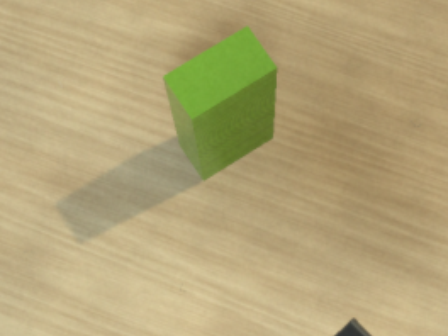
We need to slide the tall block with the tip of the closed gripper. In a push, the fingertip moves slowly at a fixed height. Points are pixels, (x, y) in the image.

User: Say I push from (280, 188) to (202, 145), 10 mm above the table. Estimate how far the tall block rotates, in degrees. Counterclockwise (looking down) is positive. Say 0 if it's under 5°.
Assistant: -44
